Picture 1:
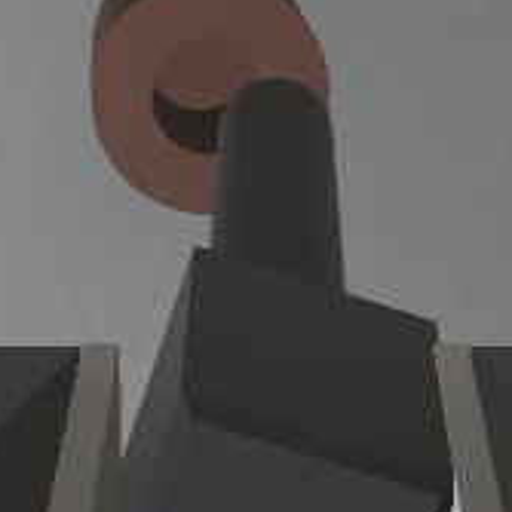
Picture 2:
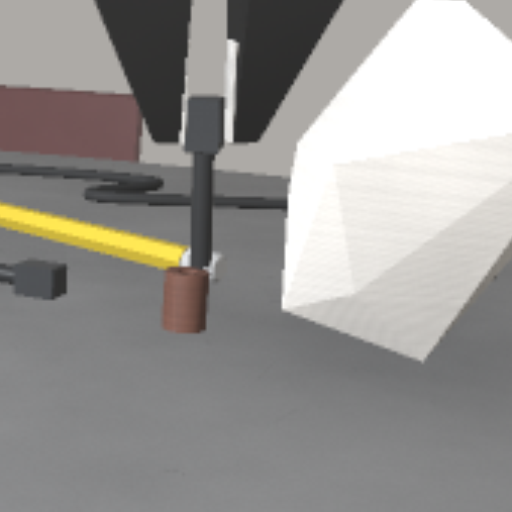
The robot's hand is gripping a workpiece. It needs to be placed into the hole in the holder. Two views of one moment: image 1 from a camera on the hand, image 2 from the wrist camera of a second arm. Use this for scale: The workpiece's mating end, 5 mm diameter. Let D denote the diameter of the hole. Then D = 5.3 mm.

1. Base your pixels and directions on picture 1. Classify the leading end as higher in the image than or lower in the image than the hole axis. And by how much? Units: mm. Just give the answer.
1.4 mm lower
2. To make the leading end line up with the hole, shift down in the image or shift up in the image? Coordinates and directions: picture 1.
Up
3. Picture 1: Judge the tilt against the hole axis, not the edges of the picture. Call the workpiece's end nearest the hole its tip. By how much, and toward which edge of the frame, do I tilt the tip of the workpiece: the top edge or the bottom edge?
6° toward the bottom edge
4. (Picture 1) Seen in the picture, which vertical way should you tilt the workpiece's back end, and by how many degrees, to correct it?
Up, 6°
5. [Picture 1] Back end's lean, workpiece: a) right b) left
b
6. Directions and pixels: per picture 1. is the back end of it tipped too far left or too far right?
left
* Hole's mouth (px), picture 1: (211, 95)
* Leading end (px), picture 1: (275, 133)
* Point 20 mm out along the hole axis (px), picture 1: (238, 194)
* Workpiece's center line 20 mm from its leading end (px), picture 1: (275, 306)
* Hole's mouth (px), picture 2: (187, 271)
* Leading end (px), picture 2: (200, 265)
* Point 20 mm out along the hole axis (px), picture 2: (194, 186)
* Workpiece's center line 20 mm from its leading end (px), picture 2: (202, 181)
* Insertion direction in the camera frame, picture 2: [-0.12, 0.95, 0.28]
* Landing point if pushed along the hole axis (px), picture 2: (199, 272)
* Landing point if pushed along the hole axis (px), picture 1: (272, 126)
